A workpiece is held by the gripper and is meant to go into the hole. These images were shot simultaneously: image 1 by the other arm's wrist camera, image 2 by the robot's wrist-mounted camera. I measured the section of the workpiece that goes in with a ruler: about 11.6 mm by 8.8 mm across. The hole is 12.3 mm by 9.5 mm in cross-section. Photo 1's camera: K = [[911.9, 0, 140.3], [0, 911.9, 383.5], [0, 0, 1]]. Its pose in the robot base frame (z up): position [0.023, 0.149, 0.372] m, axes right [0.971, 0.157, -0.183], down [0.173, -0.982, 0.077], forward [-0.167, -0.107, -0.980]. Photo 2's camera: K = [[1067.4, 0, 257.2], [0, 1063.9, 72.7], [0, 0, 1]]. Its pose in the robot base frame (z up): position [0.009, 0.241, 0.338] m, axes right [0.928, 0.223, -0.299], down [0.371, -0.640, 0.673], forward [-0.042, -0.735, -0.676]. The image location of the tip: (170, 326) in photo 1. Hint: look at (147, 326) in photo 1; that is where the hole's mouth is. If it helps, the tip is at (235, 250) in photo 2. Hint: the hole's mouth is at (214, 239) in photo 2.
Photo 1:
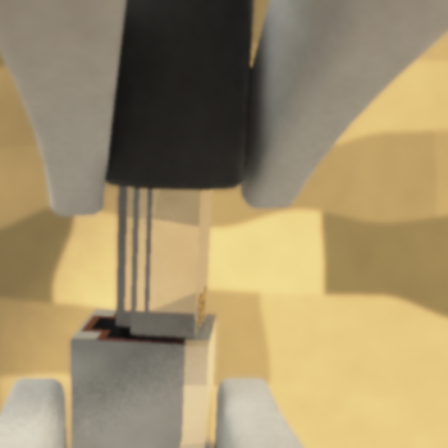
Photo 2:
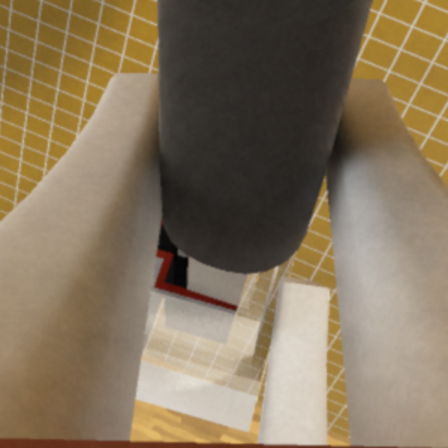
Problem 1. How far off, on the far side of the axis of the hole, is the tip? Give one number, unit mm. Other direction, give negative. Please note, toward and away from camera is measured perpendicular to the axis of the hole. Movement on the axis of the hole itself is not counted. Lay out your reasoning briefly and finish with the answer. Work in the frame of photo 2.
Photo 2: tip at (235, 250), hole at (214, 239)
Photo 1: tip at (170, 326), hole at (147, 326)
Let g be the gap along the axis, d the offset away from photo 2's camera, and s the offset to the right in photo 2
s ≈ 2.3 mm
In photo 2 it looks -1.1 mm out along the axis: 0.38 g + 0.93 d - 0.02 s = -1.1
In photo 1 it looks 0.0 mm out along the axis: 0.97 g + 0.24 d + 0.02 s = 0.0
Solving: g = 0.3 mm, d = -1.2 mm
So: -1.2
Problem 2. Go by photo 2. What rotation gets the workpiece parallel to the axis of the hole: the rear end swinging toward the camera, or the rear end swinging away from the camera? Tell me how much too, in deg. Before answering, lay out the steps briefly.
If it were straight, the workpiece would be seen about 22° from end-on
It's seen about 23° from end-on
Its rear end leans 23 - 22 = 1° away from the camera, so its tip points toward the camera
So: Toward, 1°
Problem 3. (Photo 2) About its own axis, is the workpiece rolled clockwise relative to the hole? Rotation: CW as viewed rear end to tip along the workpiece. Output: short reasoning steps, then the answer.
Across its tip, its midline runs from (196, 238) to (274, 263)
Matched to the hole, that would run from (195, 239) to (275, 262)
So it's rolled about 2° clockwise
So: Yes
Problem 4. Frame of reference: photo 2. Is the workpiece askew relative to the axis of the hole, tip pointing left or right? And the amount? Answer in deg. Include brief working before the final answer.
Tip at (235, 250)
30 mm back along its center line: (254, 108)
If it were straight, that would be at (250, 115)
The difference has a component of 3.4 px right
At about 12.16 px/mm, that's 3.4 / 12.16 = 0.3 mm
Its rear end leans asin(0.3 / 30) = 1° that way, so its tip points left
So: Left, 1°
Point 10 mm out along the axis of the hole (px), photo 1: (149, 234)
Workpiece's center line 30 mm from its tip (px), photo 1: (180, 28)
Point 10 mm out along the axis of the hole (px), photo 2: (216, 200)
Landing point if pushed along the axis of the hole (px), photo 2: (235, 251)
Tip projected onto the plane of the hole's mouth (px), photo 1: (170, 328)
